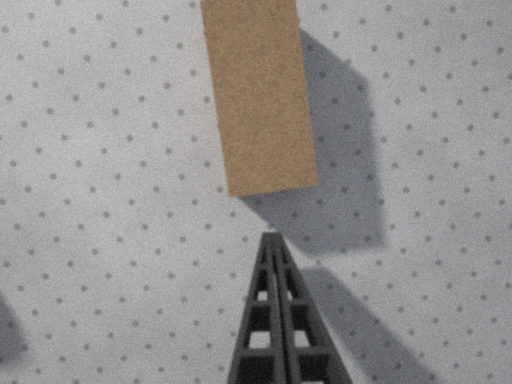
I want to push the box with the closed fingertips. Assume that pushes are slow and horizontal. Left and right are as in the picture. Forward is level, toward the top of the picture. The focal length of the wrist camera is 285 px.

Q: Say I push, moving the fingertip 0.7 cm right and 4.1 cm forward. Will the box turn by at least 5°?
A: Yes

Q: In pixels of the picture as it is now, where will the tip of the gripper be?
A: (287, 155)

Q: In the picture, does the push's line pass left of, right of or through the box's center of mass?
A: Right of it

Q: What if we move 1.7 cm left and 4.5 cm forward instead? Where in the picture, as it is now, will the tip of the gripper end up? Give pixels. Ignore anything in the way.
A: (234, 147)

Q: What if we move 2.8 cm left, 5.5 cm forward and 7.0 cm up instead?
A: (168, 73)

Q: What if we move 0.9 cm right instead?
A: (289, 241)

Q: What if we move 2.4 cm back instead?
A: (270, 290)

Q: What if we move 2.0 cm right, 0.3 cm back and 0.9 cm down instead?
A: (308, 242)
